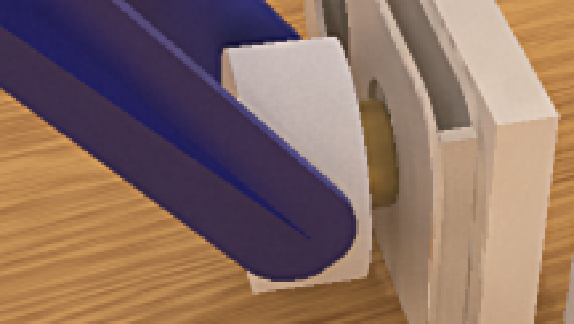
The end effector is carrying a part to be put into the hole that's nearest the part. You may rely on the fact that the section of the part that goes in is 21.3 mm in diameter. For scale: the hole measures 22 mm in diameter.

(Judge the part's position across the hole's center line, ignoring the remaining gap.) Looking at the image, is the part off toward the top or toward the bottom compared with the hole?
It's off toward the bottom of the image.
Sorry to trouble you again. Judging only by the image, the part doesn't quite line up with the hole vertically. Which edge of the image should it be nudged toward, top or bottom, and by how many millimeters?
Top, 4 mm
